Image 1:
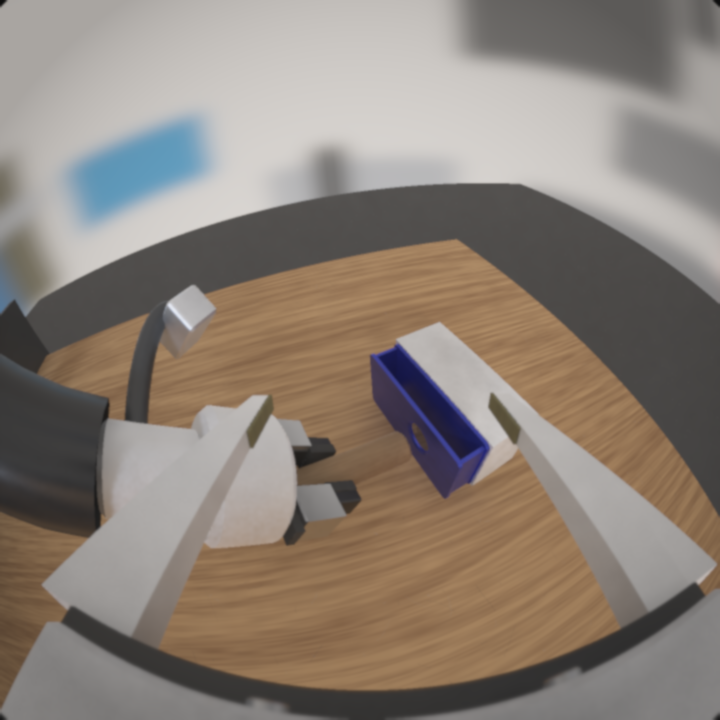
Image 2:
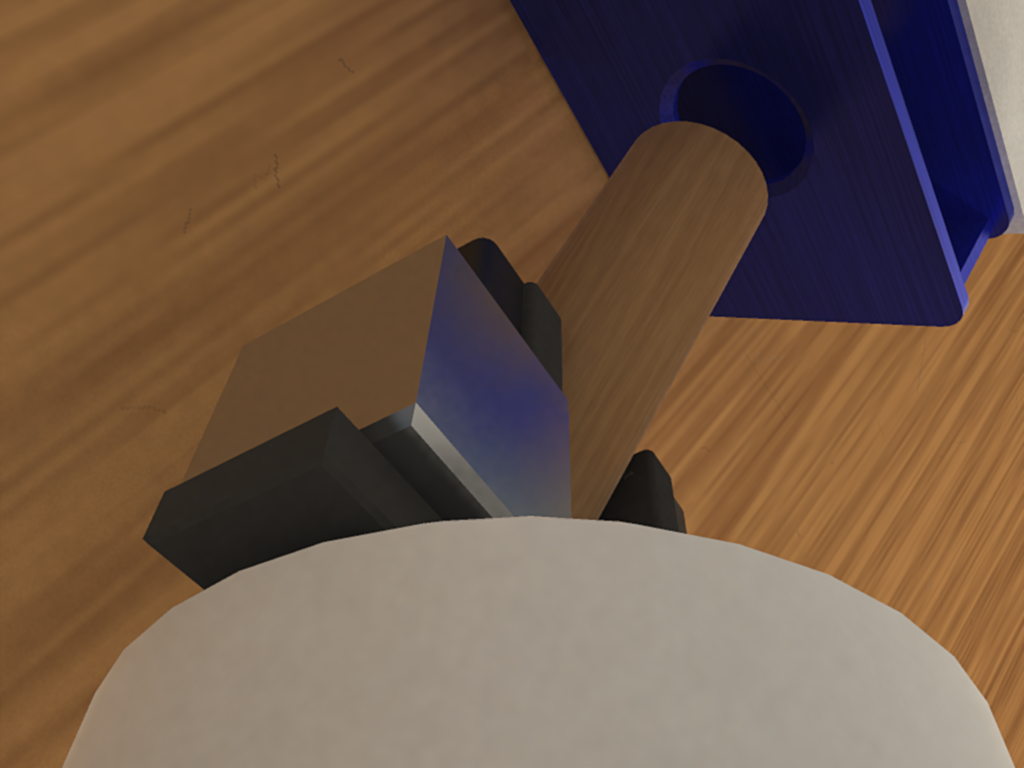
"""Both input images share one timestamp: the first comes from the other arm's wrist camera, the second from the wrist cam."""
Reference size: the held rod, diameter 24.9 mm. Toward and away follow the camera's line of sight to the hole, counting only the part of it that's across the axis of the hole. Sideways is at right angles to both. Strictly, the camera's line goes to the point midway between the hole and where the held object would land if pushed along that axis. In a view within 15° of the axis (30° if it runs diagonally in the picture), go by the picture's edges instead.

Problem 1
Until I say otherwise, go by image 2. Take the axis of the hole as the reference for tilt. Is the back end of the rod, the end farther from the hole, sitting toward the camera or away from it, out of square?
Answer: Toward the camera
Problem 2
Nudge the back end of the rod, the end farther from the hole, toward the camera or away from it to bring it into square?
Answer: Away from it
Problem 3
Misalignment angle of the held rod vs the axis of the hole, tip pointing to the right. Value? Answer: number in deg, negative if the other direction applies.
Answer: -3
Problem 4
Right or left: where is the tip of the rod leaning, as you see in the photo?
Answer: left
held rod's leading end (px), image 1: (403, 445)
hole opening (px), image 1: (417, 438)
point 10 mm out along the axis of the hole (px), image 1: (406, 444)
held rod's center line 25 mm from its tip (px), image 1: (374, 458)
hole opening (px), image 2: (733, 132)
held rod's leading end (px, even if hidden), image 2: (699, 177)
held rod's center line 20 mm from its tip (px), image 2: (651, 256)
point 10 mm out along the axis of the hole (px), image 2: (706, 169)
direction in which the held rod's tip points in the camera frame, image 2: [0.48, -0.73, 0.49]
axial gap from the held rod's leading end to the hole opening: 12.3 mm
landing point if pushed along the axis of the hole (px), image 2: (733, 132)
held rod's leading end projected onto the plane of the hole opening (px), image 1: (417, 438)
